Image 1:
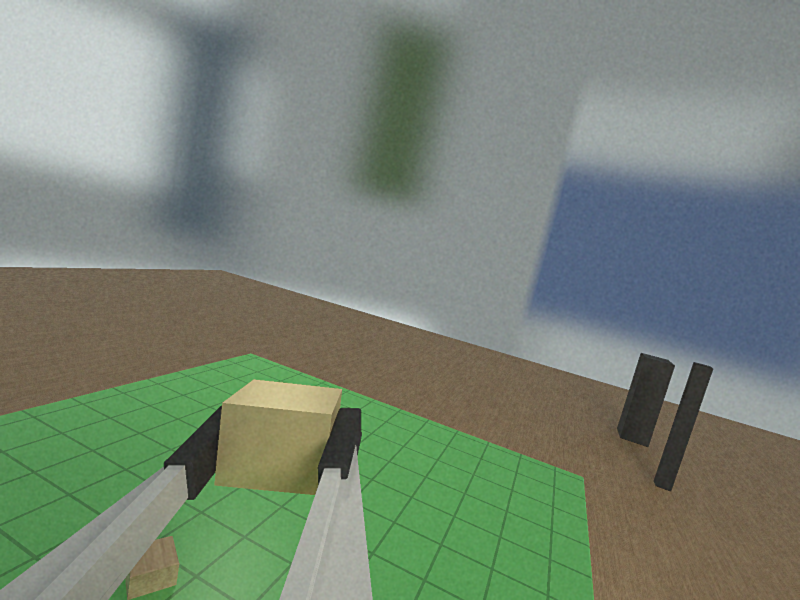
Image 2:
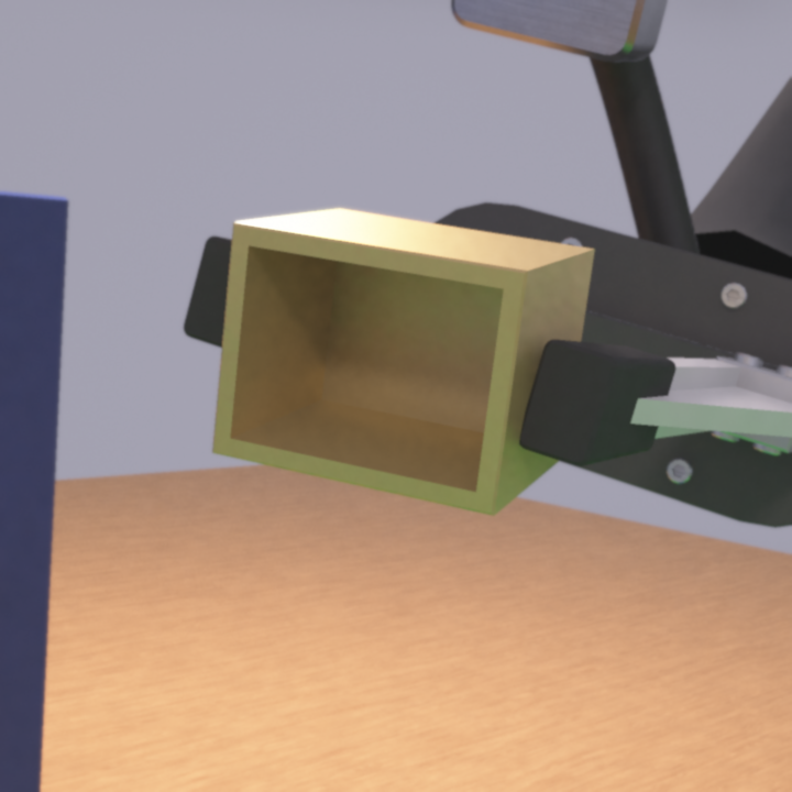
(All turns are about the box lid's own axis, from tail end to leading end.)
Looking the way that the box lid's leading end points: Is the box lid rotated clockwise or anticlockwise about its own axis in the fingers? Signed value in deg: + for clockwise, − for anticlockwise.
6
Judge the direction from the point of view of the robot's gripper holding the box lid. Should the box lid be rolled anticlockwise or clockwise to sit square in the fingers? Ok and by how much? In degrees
Anticlockwise, 6 degrees
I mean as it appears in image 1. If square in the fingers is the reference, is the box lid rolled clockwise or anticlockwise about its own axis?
Clockwise
